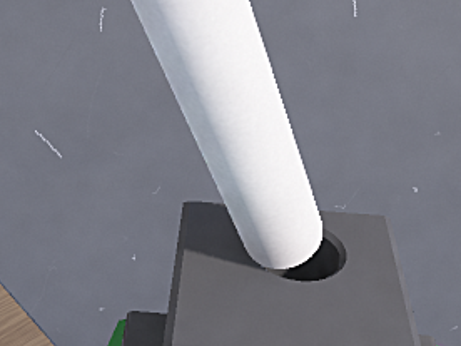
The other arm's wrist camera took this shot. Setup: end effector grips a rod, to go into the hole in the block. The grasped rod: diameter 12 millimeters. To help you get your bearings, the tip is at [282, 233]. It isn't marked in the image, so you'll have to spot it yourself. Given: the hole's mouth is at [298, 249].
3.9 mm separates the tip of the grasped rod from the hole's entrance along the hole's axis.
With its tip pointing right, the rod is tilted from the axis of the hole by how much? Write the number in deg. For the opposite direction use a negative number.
15
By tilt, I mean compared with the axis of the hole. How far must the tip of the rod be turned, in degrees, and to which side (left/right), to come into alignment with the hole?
15 degrees, left
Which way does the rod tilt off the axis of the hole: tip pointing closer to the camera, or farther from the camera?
Farther
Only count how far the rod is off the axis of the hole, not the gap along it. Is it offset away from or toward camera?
Toward
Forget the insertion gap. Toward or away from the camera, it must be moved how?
Away from the camera
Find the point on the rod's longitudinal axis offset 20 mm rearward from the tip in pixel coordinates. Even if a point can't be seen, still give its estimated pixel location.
[251, 153]
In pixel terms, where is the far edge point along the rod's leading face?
[282, 199]
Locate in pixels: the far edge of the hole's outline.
[300, 224]
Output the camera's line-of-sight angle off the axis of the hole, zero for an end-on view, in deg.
53
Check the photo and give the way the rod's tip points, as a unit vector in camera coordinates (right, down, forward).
[0.29, 0.67, 0.68]
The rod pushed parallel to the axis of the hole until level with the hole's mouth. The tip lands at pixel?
[280, 253]
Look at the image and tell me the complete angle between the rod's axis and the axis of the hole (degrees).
27
